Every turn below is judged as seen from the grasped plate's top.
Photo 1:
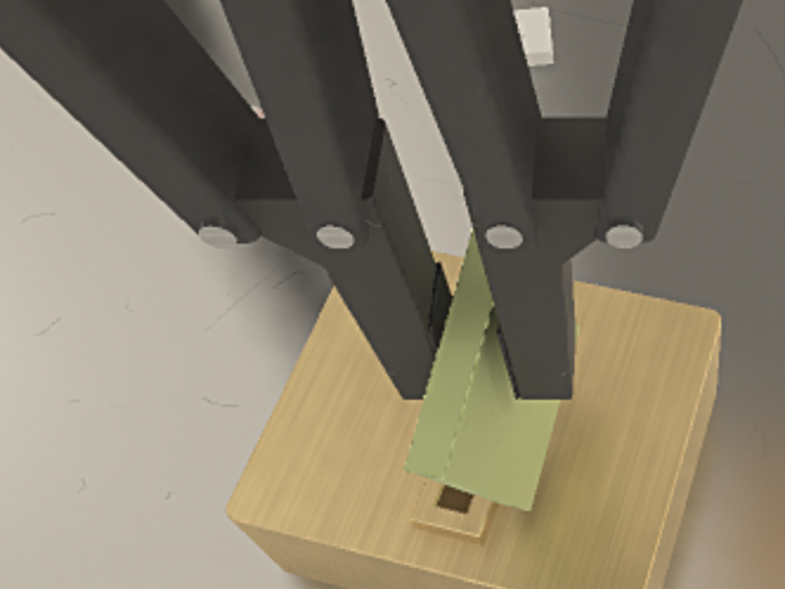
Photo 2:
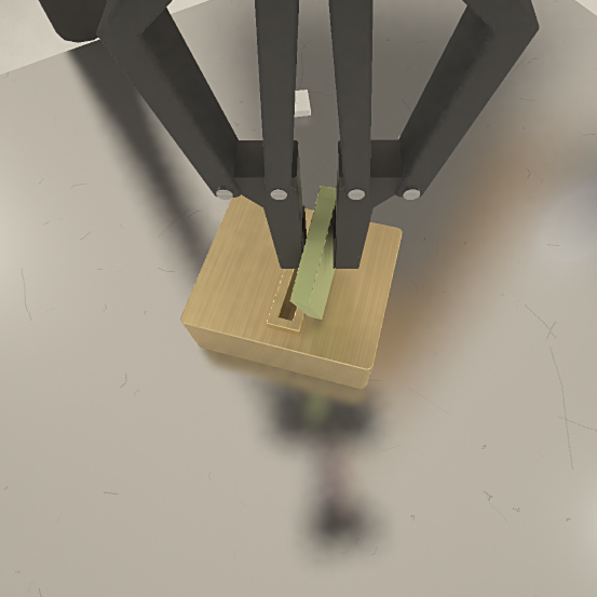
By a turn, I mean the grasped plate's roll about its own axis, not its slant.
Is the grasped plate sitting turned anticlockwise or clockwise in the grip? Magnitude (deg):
Clockwise, 13.9°
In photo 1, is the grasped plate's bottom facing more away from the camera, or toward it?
Away
